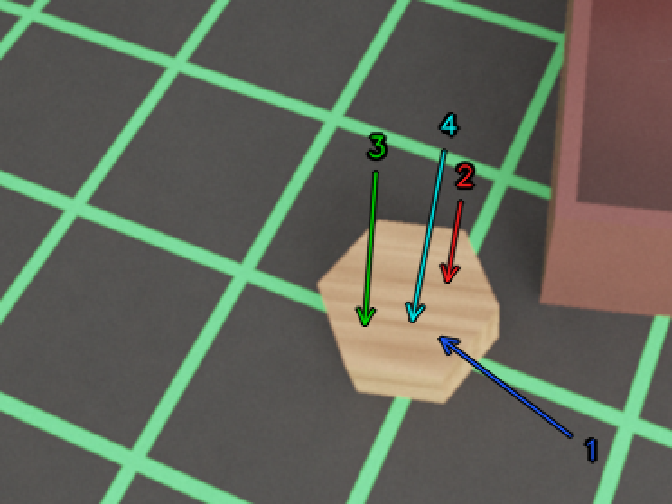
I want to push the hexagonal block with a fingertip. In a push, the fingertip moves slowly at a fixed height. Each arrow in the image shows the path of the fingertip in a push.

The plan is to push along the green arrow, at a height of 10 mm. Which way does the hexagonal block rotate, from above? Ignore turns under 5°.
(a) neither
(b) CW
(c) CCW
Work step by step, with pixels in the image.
The push goes from (375, 172) to (364, 323).
In the image, it goes mostly down.
The center of mass is at (410, 311).
The push's line passes left of the center of mass.
Pushing down, left of the center of mass, turns it counterclockwise.
Answer: c
